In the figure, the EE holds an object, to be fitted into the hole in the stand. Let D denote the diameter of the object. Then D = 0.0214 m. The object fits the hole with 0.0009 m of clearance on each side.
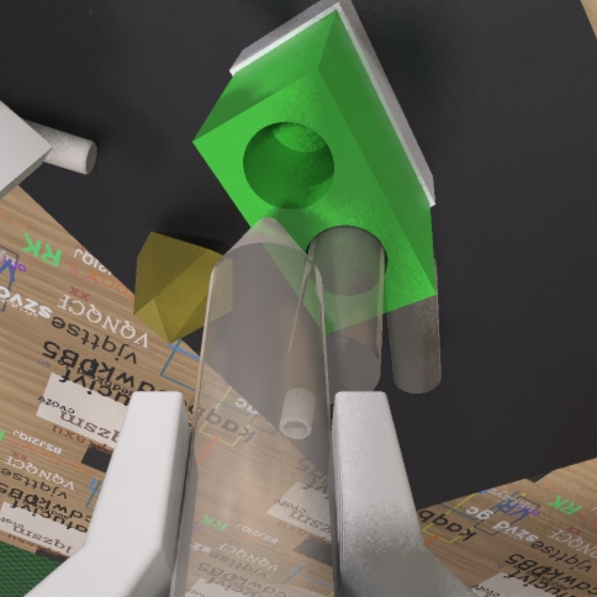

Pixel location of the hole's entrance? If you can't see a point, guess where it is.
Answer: (288, 167)
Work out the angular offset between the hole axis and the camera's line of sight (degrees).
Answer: 26
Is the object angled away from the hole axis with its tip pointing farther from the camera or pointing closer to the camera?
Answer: closer
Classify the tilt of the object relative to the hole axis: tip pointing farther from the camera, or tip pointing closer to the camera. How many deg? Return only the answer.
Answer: 3° closer
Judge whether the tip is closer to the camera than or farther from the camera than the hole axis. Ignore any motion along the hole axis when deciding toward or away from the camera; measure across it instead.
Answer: closer
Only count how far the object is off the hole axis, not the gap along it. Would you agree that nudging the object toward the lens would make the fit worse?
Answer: Yes
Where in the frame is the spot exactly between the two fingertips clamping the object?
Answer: (261, 438)
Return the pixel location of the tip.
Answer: (268, 227)
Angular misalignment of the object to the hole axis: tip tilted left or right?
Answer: left
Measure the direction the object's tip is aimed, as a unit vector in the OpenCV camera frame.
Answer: [0.00, -0.73, 0.68]
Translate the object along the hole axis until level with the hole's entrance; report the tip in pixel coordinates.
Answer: (288, 163)
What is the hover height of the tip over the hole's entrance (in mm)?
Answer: 31.6
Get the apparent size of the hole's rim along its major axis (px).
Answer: 93
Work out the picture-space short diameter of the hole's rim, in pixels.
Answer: 86
